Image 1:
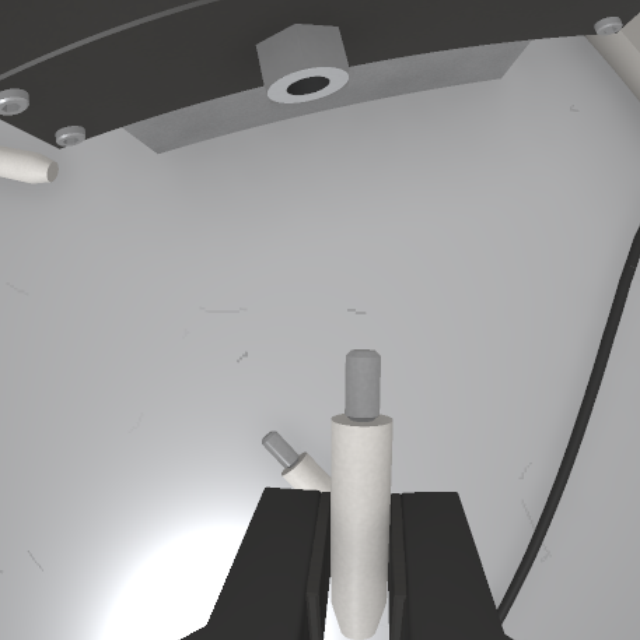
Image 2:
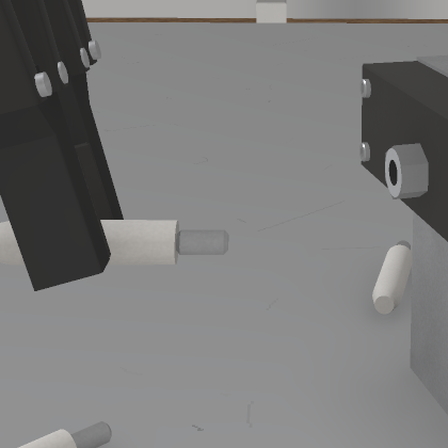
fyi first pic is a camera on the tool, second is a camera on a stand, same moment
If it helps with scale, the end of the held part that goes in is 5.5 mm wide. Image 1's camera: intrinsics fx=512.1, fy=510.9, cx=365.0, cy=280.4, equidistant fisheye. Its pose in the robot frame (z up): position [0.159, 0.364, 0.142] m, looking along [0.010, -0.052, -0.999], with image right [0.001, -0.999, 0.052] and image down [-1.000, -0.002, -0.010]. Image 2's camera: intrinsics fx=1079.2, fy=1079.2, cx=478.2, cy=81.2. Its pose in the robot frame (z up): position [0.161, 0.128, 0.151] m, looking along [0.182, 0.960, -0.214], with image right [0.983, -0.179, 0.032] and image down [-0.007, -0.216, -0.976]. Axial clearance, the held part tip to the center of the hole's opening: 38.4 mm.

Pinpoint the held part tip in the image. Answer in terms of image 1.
(363, 350)
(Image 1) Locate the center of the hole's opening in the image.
(308, 85)
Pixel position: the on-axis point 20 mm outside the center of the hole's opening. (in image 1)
(341, 224)
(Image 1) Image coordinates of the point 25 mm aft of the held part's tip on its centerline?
(360, 500)
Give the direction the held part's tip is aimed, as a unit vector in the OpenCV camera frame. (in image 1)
[0.02, -1.00, 0.04]
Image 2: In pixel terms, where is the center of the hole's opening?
(393, 172)
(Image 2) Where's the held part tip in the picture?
(228, 242)
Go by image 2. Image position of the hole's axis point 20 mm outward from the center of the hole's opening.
(309, 180)
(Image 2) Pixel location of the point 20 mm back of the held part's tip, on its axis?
(134, 242)
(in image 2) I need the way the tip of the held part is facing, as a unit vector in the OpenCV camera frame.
[0.99, 0.03, 0.17]
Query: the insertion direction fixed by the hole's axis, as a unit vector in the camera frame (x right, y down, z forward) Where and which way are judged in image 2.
[0.91, -0.06, 0.40]
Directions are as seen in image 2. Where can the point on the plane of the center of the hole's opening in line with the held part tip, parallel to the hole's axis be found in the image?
(391, 223)
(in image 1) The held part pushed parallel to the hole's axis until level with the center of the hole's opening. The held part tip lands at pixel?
(307, 116)
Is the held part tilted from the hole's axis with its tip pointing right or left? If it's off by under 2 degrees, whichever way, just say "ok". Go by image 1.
right
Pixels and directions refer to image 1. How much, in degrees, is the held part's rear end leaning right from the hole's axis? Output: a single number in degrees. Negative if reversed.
-15
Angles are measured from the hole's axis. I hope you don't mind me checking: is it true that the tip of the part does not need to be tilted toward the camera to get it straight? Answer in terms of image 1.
No
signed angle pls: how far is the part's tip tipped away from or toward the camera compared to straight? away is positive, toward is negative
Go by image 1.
+2°
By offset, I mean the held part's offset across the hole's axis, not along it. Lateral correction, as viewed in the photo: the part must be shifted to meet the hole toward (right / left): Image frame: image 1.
Right
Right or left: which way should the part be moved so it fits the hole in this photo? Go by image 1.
right
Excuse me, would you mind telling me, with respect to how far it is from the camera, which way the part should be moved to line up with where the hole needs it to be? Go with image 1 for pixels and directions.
Nearer the camera
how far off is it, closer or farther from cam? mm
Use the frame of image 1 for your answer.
farther, 12.7 mm
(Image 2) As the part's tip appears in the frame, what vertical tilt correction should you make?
Tip tilted up
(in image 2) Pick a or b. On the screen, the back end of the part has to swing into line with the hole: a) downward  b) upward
a
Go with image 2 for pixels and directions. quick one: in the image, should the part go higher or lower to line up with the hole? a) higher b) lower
a
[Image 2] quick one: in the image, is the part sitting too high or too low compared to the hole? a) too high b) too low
b
